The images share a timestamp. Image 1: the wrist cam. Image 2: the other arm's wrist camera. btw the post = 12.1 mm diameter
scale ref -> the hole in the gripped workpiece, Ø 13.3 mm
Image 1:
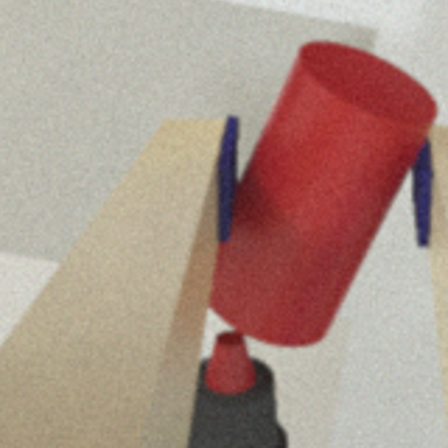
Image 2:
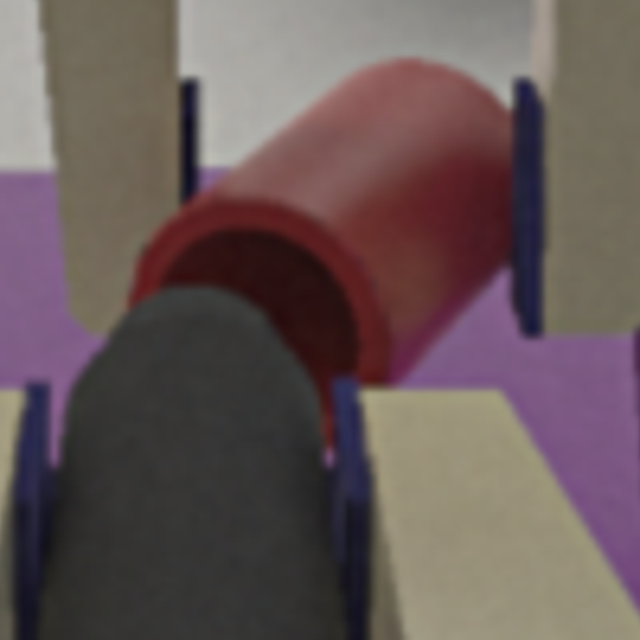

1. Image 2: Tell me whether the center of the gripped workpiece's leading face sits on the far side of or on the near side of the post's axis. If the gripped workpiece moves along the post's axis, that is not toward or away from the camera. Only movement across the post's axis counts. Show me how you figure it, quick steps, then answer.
Image 2: leading end at (255, 331), post at (192, 341)
Image 1: leading end at (262, 301), post at (230, 338)
Let g be the gap along the axis, d the offset away from image 2's camera, and s the offset to the right in image 2
s ≈ 3.8 mm
In image 2 it looks 0.6 mm out along the axis: 0.35 g - 0.94 d + 0.03 s = 0.6
In image 1 it looks 4.2 mm out along the axis: 0.84 g + 0.54 d - 0.05 s = 4.2
Solving: g = 4.5 mm, d = 1.2 mm
=> far side
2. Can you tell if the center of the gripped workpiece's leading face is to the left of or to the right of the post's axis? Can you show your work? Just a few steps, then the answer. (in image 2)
Leading end at (255, 331), post at (192, 341)
Gap along the axis ≈ 4.5 mm
Pushed straight on, it lands at (256, 358)
Its miss has a component of 64.3 px right
Scale that way ≈ 17.03 px/mm
Offset = 64.3 / 17.03 = 3.8 mm
=> right
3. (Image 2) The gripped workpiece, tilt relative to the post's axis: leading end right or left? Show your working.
Leading end at (255, 331)
30 mm back along its center line: (412, 184)
If it were straight, that would be at (247, 179)
The difference has a component of 163.5 px right
At about 14.63 px/mm, that's 163.5 / 14.63 = 11.2 mm
Its rear end leans asin(11.2 / 30) = 22° that way, so its leading end points left
=> left
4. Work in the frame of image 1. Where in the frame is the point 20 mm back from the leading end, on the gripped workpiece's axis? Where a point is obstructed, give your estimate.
(329, 163)
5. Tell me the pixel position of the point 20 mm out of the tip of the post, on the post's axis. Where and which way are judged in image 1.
(230, 188)
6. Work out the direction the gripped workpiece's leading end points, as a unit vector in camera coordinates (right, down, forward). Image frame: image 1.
[-0.40, 0.85, 0.34]
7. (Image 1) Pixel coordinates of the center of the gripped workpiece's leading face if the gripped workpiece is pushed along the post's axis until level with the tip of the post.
(262, 333)
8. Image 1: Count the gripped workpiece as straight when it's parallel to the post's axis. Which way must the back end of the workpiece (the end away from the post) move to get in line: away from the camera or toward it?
Away from the camera
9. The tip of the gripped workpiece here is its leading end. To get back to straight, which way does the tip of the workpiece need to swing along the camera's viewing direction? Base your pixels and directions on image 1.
Toward the camera
